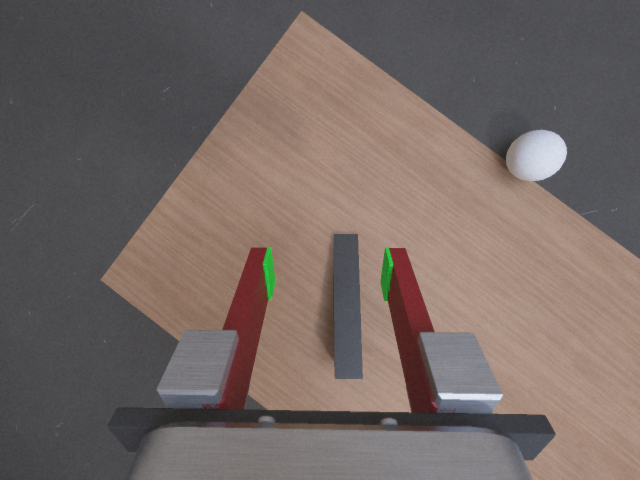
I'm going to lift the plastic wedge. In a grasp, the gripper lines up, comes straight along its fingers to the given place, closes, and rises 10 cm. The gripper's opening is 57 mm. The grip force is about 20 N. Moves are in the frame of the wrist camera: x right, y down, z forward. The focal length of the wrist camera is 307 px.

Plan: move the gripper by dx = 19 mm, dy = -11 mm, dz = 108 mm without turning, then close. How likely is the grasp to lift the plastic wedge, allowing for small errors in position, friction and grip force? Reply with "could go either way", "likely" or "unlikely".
could go either way

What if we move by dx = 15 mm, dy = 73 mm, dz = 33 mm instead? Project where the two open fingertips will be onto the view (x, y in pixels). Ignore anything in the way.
(305, 375) and (395, 376)

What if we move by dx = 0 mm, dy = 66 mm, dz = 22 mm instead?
(279, 373) and (375, 374)

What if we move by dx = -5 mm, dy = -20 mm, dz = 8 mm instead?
(267, 227) and (370, 227)

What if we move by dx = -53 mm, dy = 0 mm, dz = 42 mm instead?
(202, 259) and (288, 260)

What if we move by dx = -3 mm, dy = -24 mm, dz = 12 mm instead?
(272, 220) and (373, 220)

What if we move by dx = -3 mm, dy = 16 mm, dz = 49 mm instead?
(279, 282) and (363, 283)

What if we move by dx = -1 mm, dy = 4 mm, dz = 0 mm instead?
(272, 271) and (381, 272)

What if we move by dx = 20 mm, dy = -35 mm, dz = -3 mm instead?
(310, 196) and (422, 196)
